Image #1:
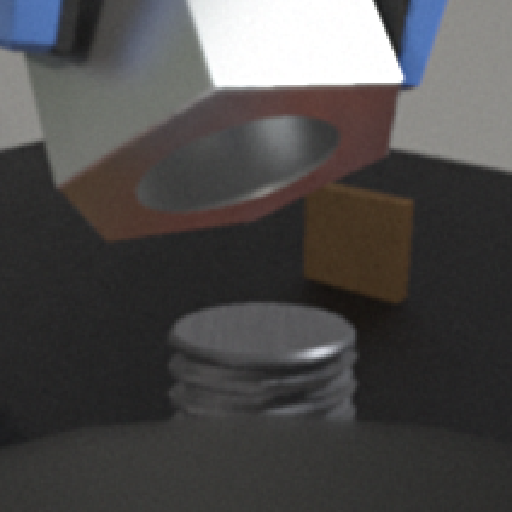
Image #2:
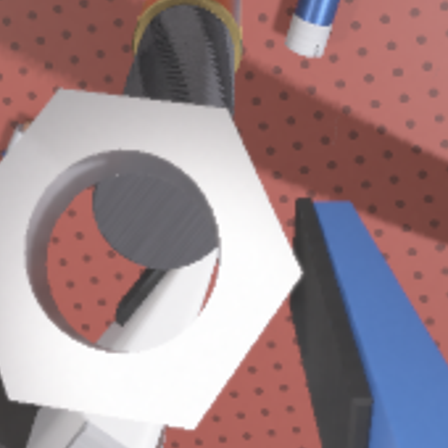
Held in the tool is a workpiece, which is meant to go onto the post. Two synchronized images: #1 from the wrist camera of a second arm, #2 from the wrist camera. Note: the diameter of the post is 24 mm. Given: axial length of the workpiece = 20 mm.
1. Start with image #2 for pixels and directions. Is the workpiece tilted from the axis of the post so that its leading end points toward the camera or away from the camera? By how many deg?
away, 31.7°
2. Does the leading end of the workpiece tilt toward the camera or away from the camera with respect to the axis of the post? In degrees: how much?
away, 31.7°
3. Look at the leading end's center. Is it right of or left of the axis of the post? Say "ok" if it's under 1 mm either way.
left
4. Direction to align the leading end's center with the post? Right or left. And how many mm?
right, 2.9 mm
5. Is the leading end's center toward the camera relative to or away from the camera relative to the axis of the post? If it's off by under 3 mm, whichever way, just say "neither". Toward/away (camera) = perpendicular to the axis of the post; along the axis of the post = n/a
neither
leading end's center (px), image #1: (239, 167)
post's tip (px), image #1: (262, 326)
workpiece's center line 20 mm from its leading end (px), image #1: (193, 26)
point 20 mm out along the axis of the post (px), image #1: (261, 164)
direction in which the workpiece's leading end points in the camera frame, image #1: [0.28, 0.95, -0.10]
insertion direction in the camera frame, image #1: [0.01, 0.93, 0.38]
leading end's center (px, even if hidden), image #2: (132, 260)
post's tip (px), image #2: (161, 206)
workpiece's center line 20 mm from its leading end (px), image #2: (122, 248)
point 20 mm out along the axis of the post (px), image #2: (151, 266)
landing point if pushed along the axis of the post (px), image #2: (143, 202)
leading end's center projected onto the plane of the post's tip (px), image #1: (240, 329)
